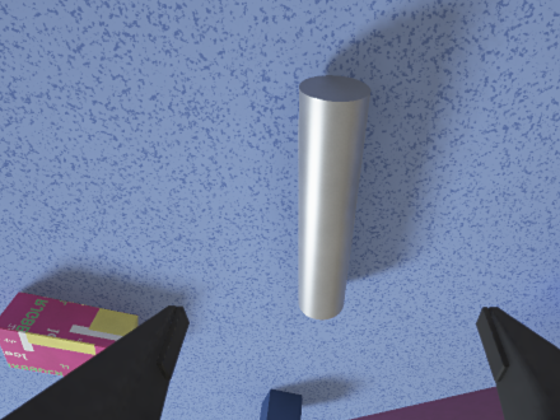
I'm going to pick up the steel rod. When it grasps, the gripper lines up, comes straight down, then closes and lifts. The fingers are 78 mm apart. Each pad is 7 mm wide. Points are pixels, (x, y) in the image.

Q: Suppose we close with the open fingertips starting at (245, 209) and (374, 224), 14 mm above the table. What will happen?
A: It's held firmly, and lifts cleanly.
